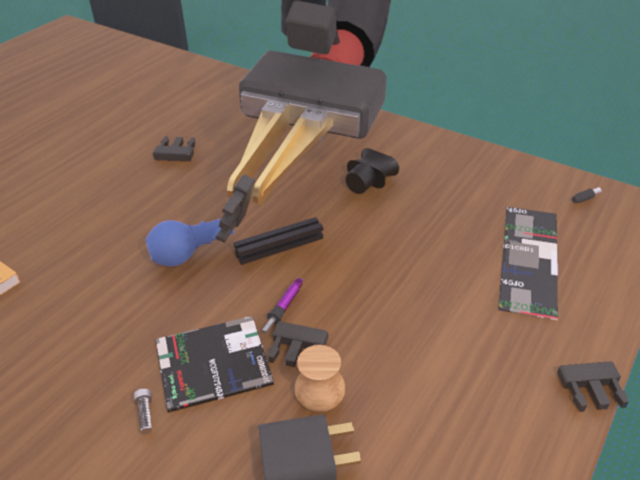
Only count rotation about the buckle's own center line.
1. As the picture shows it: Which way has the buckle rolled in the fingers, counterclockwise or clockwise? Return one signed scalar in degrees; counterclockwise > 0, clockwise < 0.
-16.9

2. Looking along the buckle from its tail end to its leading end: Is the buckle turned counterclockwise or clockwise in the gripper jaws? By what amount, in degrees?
counterclockwise, 16.9 degrees

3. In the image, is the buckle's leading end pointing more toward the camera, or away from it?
toward

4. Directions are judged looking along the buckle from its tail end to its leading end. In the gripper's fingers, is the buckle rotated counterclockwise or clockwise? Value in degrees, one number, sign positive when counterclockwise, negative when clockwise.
16.9
